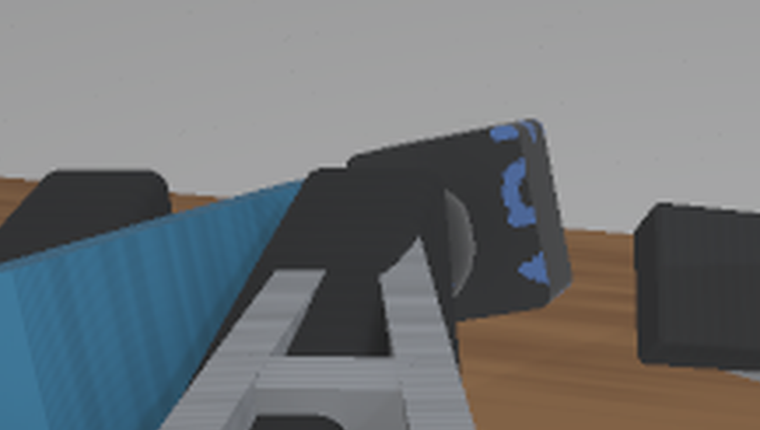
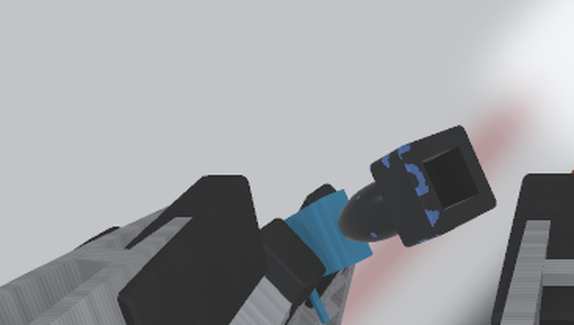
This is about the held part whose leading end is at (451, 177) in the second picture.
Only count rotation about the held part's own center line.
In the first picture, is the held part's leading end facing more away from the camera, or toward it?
Away
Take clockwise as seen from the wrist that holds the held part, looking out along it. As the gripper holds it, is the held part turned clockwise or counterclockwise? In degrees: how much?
Counterclockwise, 11°
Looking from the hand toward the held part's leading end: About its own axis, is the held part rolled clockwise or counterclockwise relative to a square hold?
Counterclockwise
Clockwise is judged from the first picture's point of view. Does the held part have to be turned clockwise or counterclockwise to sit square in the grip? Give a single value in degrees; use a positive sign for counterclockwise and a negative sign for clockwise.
-11
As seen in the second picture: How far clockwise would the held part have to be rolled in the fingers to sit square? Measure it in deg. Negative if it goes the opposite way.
-11
